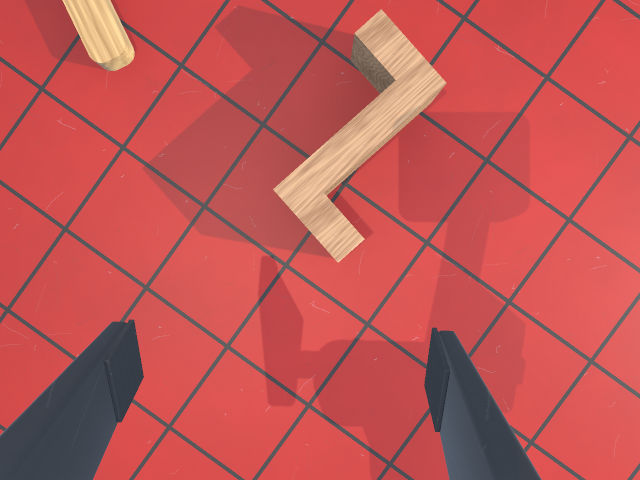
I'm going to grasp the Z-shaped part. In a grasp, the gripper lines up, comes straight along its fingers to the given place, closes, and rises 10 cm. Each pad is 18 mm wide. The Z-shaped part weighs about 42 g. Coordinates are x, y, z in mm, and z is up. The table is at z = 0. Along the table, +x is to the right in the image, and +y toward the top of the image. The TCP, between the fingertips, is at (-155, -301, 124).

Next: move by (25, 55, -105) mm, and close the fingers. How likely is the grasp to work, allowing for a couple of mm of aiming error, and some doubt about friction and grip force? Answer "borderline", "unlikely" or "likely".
borderline

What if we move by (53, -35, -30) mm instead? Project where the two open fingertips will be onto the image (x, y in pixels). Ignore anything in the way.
(348, 439) and (581, 447)
